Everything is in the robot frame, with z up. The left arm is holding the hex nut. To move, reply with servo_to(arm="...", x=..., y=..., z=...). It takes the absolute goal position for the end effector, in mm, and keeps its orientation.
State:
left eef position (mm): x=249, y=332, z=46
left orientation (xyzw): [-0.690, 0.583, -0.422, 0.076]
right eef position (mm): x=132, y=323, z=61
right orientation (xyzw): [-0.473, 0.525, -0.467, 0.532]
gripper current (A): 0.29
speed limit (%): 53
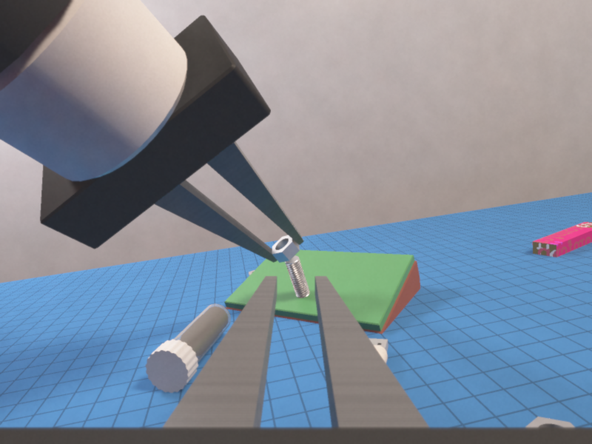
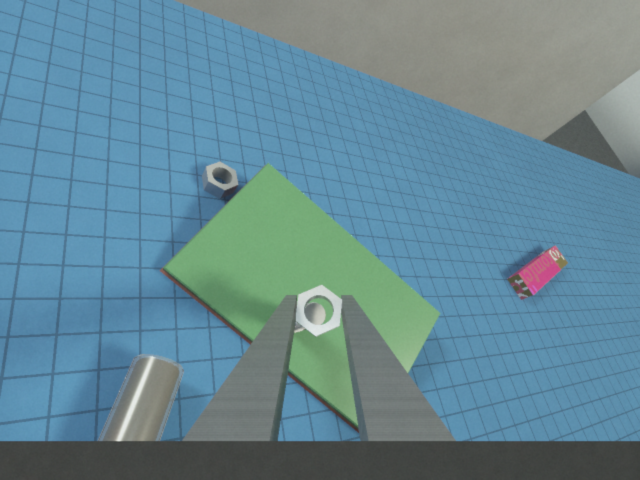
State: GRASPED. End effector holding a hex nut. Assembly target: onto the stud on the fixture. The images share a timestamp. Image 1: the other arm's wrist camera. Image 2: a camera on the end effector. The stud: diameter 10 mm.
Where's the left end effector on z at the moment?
46 mm
